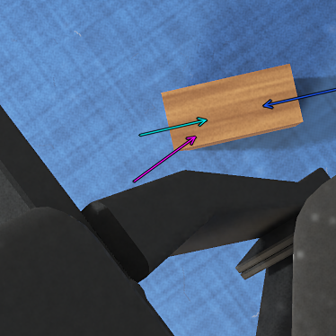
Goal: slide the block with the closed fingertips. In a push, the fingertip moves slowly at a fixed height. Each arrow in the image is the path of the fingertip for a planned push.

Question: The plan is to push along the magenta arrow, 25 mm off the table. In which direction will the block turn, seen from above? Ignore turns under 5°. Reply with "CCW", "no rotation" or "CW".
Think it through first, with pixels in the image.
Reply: The push goes from (134, 181) to (194, 137).
In the image, it goes mostly right.
The center of mass is at (234, 111).
The push's line passes through the center of mass.
Pushing right, through the center of mass, slides it with almost no turn.
Answer: no rotation
